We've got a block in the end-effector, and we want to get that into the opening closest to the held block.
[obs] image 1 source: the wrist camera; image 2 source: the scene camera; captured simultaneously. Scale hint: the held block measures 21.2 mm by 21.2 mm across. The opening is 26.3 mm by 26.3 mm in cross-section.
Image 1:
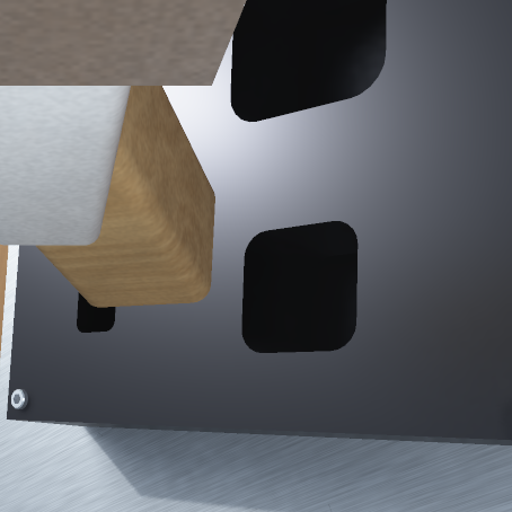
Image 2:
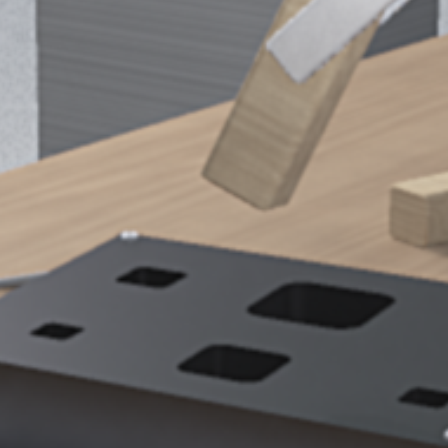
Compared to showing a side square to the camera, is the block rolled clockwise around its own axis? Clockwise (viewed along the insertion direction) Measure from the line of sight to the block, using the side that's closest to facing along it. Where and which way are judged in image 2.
Yes

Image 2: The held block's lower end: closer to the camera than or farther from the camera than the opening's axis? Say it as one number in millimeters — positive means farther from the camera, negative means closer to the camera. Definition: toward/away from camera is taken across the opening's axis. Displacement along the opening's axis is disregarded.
-2.8

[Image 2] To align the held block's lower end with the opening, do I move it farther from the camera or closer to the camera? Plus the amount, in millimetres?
2.8 mm farther

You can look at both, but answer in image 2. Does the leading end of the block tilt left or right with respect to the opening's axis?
Left

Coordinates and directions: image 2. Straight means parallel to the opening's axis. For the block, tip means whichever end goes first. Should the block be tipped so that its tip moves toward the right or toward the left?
Its tip should move toward the right.

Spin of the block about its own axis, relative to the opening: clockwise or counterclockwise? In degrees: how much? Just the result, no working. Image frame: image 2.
5 degrees counterclockwise

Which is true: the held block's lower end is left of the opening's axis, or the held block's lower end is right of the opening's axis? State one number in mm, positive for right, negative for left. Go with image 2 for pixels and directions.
1.8

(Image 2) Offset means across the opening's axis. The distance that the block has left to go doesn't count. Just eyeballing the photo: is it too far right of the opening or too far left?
It's too far right.
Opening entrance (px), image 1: (297, 288)
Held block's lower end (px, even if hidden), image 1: (151, 247)
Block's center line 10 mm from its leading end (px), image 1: (132, 220)
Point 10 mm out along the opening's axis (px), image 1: (269, 280)
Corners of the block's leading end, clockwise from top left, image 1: (100, 200), (212, 189), (206, 299), (90, 305)
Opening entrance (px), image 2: (234, 363)
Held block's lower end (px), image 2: (243, 190)
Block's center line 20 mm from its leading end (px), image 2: (276, 123)
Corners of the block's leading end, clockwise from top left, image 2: (199, 176), (224, 170), (285, 205), (262, 211)
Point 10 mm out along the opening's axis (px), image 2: (234, 328)
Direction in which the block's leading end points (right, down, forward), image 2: [-0.40, 0.84, 0.35]
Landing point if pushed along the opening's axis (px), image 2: (240, 366)
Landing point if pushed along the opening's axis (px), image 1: (309, 295)

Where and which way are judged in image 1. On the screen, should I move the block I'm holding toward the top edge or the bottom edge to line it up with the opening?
top

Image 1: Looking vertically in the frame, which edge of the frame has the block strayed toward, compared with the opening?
The bottom edge
